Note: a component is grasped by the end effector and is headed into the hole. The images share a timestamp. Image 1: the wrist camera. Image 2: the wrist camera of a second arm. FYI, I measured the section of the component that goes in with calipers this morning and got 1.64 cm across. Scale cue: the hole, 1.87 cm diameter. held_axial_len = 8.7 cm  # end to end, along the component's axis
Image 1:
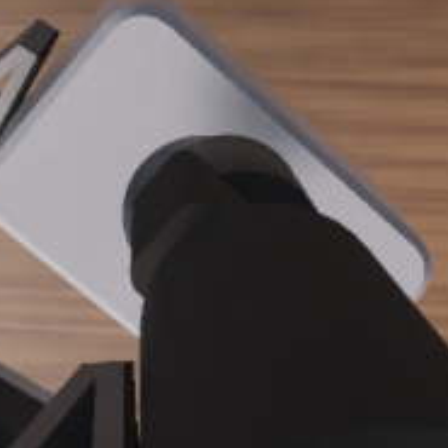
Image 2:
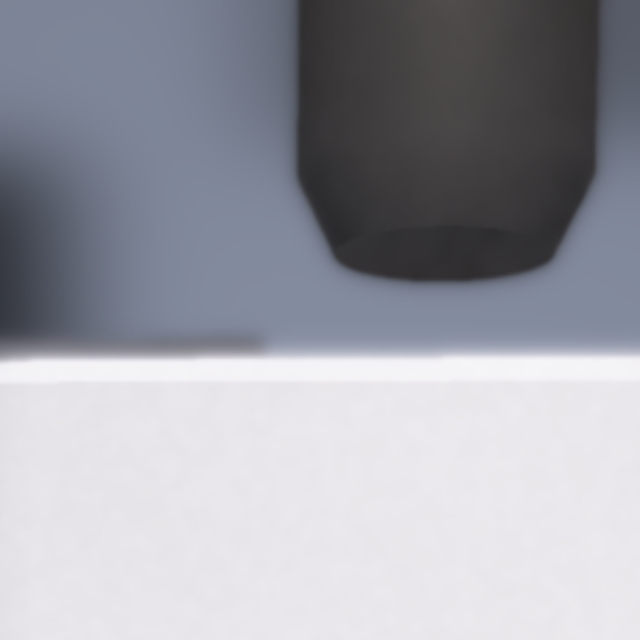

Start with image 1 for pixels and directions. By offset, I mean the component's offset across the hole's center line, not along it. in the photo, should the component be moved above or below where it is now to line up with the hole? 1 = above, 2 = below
2
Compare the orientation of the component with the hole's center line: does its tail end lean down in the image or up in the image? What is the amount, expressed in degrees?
up, 1.1 degrees
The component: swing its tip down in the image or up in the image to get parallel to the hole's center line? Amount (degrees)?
up, 1.1 degrees
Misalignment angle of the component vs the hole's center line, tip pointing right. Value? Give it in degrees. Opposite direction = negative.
-0.4
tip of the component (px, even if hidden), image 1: (222, 202)
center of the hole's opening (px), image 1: (201, 214)
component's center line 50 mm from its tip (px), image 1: (277, 358)
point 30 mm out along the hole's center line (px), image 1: (219, 294)
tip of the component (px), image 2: (443, 257)
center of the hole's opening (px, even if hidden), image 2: (454, 407)
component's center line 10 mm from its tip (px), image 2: (446, 68)
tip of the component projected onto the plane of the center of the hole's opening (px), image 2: (440, 417)
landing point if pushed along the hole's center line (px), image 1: (217, 184)
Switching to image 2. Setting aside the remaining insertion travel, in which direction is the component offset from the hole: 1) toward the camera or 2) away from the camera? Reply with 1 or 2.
2
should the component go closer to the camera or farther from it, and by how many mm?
closer to the camera, 4 mm
